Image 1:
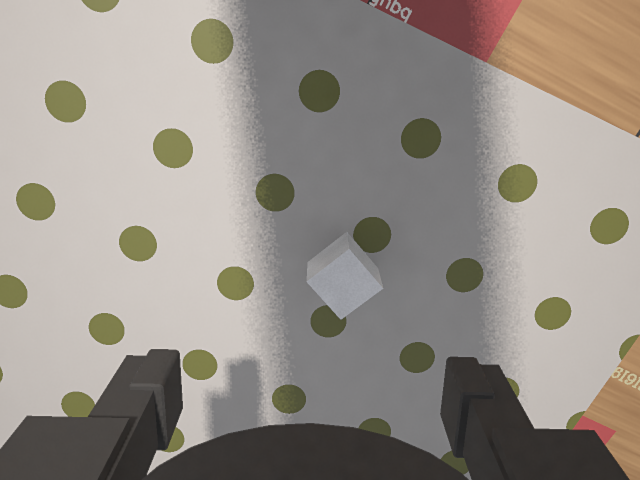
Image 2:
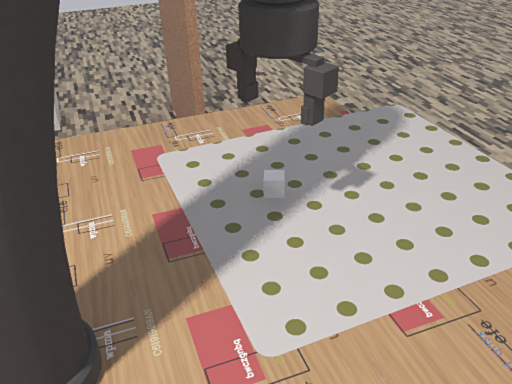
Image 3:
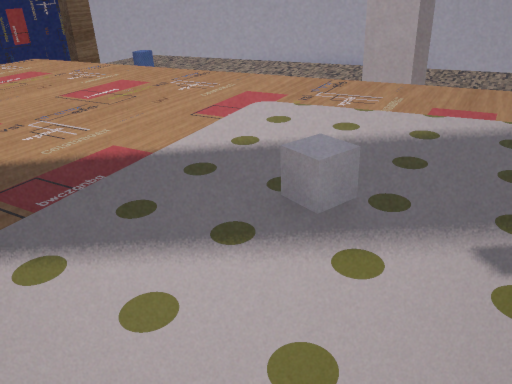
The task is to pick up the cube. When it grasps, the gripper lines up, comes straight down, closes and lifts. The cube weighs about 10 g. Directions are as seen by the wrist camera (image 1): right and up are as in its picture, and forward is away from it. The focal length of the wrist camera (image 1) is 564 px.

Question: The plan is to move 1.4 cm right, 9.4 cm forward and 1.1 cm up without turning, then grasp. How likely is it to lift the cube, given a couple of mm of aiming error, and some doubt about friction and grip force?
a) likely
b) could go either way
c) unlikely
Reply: c
